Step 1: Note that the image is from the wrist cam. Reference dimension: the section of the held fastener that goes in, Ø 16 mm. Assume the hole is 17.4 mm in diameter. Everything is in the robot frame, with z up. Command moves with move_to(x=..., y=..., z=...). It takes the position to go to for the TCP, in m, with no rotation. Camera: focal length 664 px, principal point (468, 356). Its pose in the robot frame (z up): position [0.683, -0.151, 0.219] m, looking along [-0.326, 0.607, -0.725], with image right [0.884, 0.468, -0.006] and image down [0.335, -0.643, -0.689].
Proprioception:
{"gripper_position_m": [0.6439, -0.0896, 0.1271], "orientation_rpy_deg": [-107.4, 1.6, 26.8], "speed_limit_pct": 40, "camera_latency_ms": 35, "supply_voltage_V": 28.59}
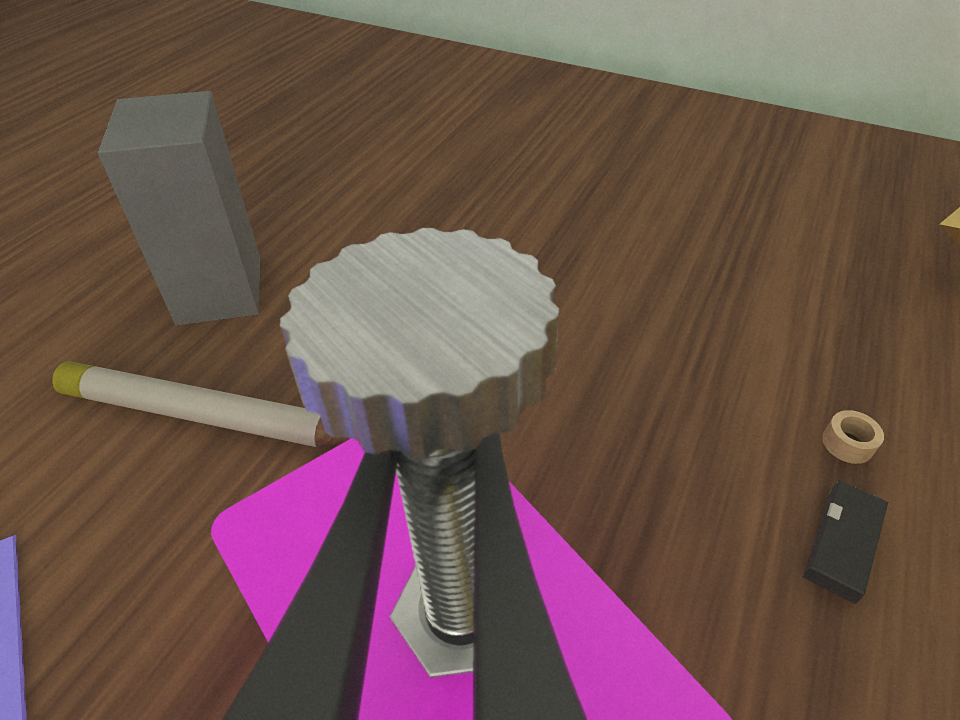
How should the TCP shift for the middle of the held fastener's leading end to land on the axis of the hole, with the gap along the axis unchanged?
move_to(x=0.6422, y=-0.0860, z=0.1271)
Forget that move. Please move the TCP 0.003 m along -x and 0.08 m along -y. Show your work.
Now at [0.6439, -0.0896, 0.1271]
Move by [-0.0030, -0.0800, 0.0000]
x: 0.6439 - 0.0030 = 0.6409
y: -0.0896 - 0.0800 = -0.1696
z: 0.1271 + 0.0000 = 0.1271
So: move_to(x=0.6409, y=-0.1696, z=0.1271)
